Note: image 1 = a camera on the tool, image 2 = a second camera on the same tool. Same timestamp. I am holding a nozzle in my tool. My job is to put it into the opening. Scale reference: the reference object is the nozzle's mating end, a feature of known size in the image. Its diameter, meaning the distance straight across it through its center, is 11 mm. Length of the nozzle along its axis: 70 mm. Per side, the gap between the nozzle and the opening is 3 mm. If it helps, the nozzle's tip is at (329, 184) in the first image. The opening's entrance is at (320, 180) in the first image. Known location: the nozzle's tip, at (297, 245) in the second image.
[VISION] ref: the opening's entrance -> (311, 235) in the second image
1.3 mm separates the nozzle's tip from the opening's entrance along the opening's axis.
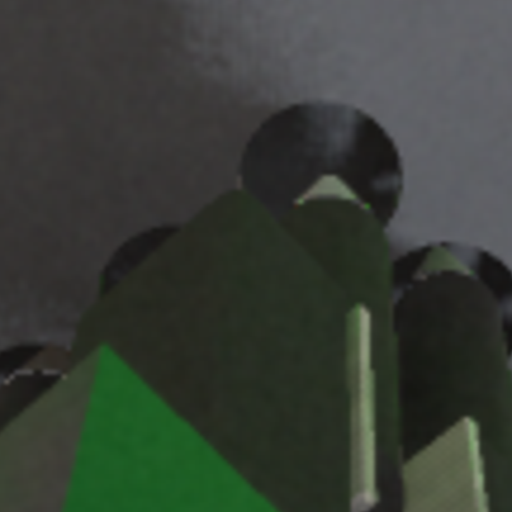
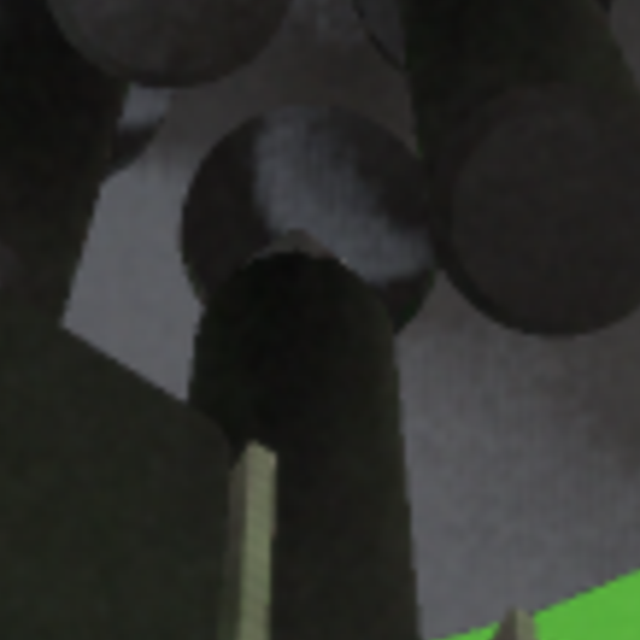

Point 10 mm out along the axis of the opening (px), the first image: (320, 213)
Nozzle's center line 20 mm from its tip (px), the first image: (328, 255)
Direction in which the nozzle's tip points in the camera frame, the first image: [0.00, -0.47, 0.88]
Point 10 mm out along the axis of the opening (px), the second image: (310, 286)
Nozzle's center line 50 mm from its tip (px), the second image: (288, 598)
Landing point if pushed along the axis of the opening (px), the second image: (297, 238)
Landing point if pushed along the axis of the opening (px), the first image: (329, 180)
